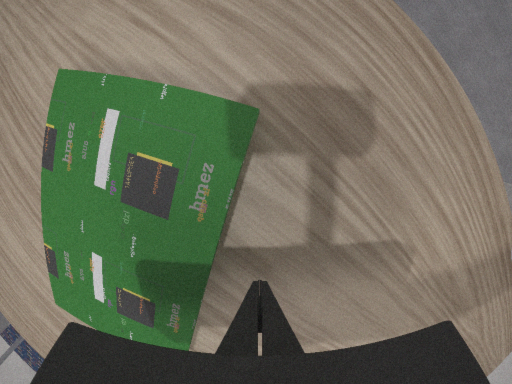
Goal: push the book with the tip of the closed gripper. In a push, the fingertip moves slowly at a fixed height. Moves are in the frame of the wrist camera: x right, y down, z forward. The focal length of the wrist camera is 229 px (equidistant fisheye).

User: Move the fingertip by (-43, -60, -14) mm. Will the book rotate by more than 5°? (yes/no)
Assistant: yes
